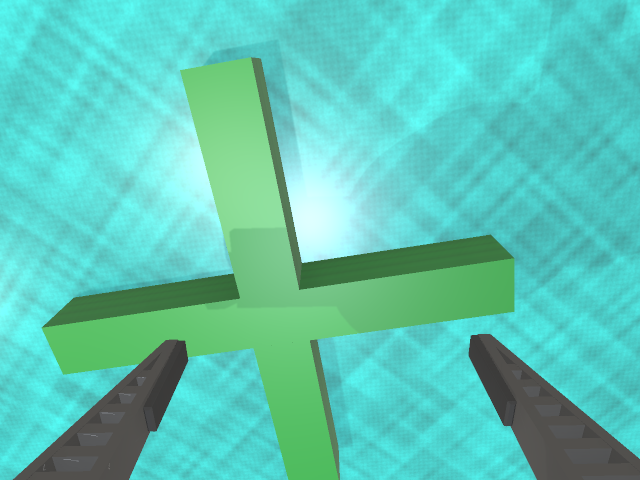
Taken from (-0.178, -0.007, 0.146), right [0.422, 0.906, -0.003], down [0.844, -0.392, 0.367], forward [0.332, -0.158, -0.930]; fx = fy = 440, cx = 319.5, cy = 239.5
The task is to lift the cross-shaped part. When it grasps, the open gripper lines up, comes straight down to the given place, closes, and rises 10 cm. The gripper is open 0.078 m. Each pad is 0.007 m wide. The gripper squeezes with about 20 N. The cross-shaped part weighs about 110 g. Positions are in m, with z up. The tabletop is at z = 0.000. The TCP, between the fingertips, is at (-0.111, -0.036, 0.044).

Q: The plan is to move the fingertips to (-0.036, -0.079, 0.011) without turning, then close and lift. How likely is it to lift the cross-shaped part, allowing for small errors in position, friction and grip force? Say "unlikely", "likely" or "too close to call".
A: too close to call
